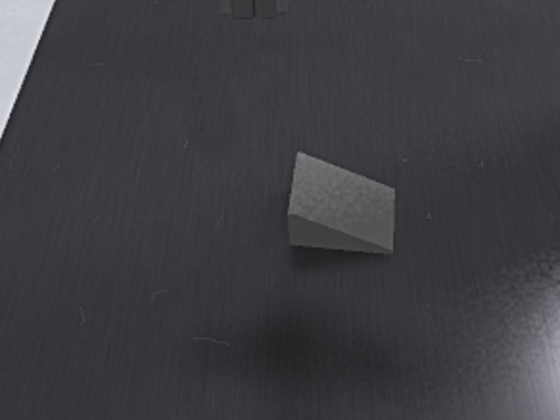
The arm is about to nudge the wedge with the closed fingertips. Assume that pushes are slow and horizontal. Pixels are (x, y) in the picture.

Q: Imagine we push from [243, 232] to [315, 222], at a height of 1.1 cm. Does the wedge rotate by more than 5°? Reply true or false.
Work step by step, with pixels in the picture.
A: In the picture, it goes mostly right.
The center of mass is at [330, 206]. Projected to the push's height, it's at [331, 201].
The push's line passes below the center of mass.
Pushing right, below the center of mass, turns it counterclockwise.
Answer: true
